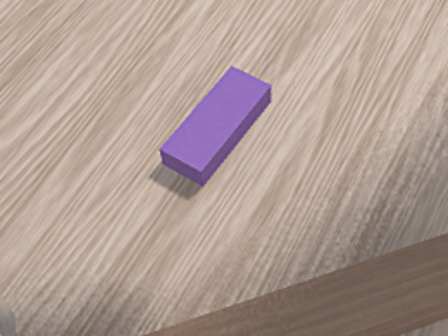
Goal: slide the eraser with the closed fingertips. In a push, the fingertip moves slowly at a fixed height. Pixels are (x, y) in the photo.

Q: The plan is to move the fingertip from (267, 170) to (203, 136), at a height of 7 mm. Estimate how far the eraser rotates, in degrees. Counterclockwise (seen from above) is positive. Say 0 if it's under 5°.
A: -25

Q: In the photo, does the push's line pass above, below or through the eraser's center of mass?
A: Below it

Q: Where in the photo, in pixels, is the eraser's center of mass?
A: (217, 123)
